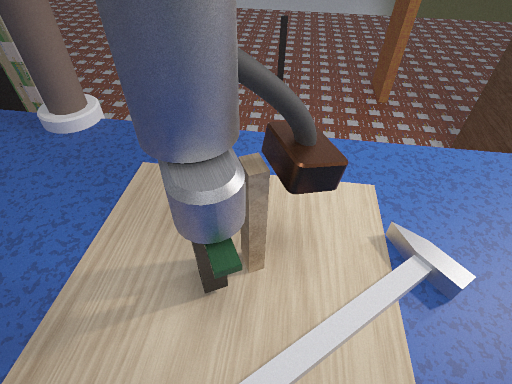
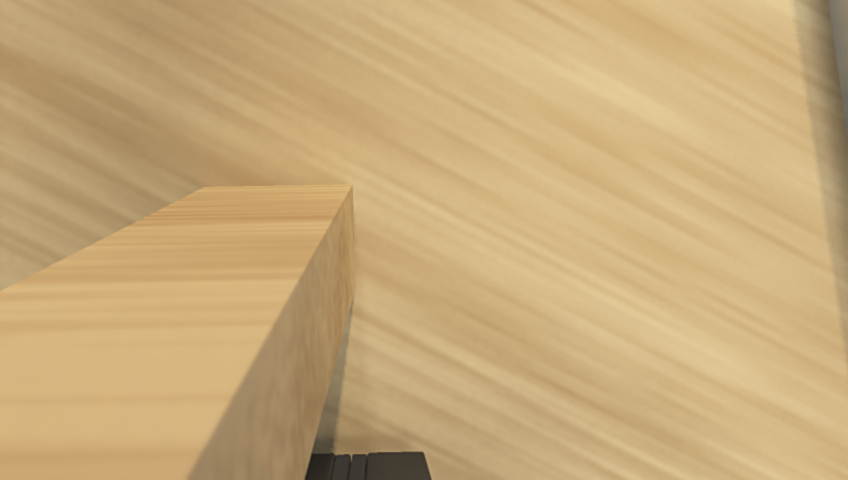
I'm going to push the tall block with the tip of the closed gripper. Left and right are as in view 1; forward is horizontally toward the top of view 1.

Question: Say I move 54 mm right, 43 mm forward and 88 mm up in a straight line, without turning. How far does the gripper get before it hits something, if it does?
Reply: About 37 mm
